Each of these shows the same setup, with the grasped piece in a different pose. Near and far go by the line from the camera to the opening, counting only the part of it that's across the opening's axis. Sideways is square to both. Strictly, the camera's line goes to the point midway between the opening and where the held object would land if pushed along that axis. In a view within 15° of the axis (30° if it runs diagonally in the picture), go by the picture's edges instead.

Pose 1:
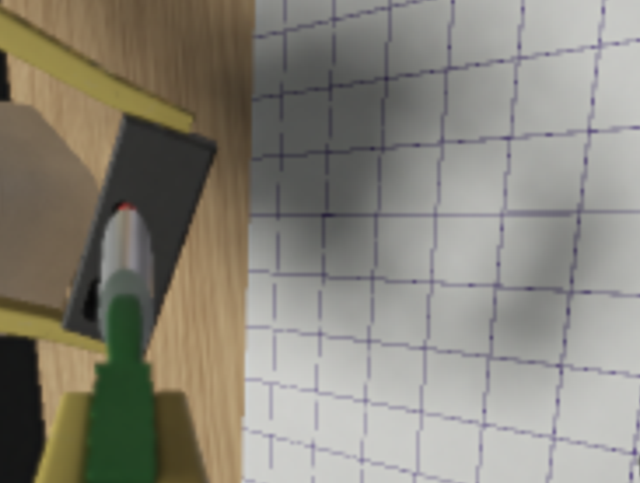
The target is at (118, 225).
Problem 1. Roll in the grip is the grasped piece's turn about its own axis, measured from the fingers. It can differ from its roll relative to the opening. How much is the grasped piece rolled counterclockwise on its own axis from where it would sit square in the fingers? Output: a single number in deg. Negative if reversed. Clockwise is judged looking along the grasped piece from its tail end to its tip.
0

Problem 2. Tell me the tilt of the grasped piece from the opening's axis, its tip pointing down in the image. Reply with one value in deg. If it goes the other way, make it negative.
-11

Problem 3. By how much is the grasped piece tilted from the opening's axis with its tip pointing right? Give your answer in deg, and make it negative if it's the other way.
-3

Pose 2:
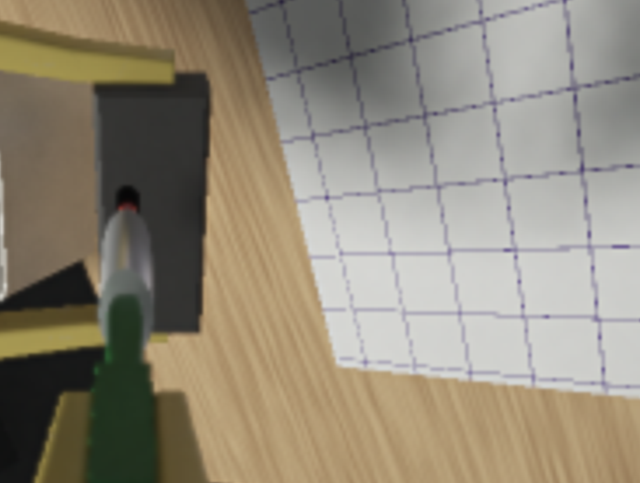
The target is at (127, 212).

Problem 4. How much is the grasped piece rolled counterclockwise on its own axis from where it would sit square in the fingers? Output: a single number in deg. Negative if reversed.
0

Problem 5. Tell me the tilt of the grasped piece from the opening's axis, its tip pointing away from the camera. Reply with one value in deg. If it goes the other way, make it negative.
0

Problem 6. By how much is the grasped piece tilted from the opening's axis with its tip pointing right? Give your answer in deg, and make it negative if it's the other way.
0

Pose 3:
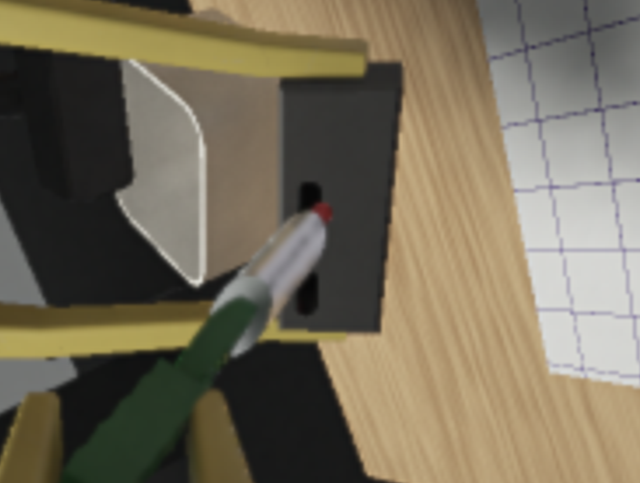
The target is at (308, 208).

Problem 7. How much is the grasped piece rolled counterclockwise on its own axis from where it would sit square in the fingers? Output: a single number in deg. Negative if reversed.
-21

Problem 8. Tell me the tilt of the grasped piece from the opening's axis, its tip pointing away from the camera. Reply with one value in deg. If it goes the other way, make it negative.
-3

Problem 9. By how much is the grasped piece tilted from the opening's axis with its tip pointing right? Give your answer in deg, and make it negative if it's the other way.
16

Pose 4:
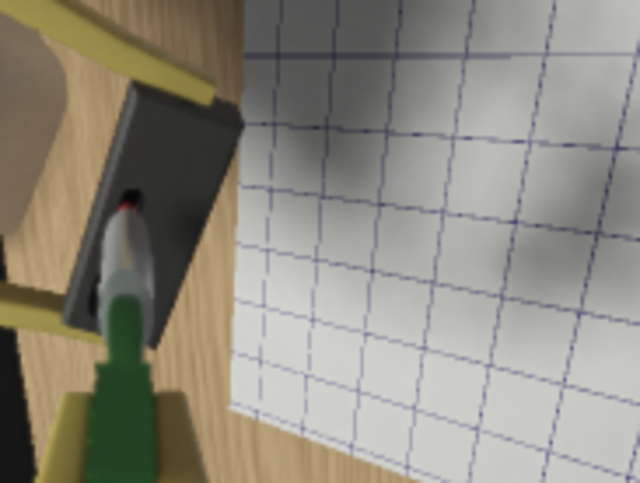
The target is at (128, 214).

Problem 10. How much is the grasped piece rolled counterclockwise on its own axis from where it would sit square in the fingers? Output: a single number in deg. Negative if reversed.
0

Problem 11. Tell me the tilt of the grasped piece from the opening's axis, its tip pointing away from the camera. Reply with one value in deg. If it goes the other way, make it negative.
0

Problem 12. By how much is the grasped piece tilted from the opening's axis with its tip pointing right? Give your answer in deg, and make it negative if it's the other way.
0

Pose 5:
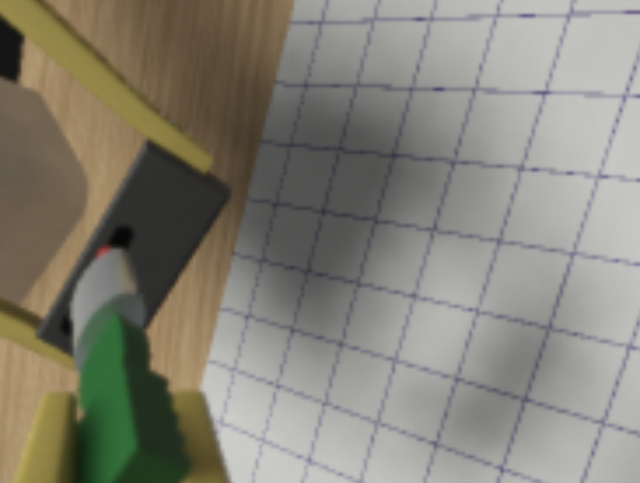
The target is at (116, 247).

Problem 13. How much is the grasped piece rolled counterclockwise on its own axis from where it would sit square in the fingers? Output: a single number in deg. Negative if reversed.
-32

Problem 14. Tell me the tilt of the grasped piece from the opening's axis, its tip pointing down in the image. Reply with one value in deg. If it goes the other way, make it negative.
-4

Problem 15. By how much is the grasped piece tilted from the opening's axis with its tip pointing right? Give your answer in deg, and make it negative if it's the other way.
-9

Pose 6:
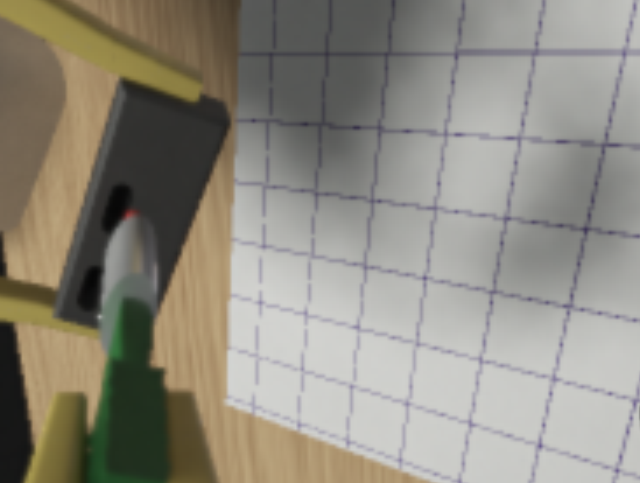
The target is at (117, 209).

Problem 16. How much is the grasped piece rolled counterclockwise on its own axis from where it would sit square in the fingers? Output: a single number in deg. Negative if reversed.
-14

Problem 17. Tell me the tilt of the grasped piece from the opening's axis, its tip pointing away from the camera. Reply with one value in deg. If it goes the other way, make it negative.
1

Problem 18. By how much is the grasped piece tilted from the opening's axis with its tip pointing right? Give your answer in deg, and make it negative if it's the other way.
0

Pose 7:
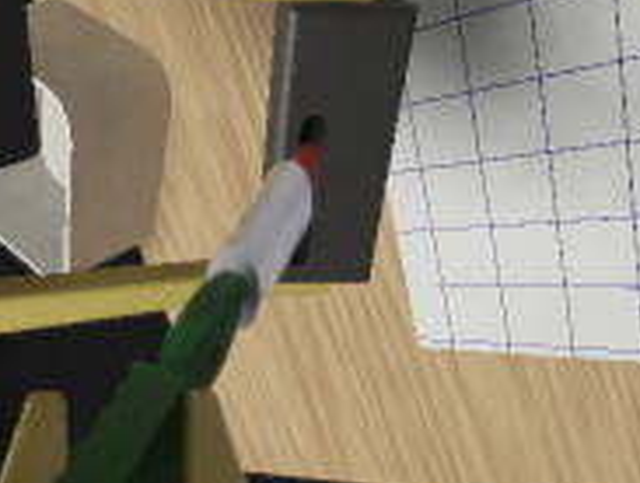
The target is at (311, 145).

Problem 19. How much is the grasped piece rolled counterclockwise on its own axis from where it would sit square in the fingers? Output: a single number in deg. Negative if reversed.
4

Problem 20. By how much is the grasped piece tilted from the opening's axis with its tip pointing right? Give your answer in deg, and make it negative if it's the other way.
31

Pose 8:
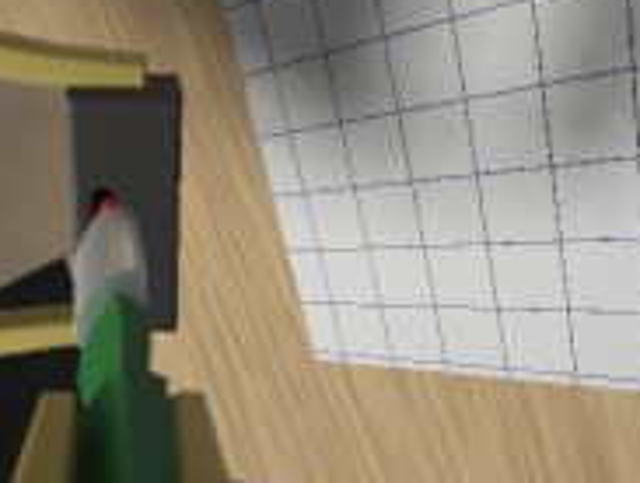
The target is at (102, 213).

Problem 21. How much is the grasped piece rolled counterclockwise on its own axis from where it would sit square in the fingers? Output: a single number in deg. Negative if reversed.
-32

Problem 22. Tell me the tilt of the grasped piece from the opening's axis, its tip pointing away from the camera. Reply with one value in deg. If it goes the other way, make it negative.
-1

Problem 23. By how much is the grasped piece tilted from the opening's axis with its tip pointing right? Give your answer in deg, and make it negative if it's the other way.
-3
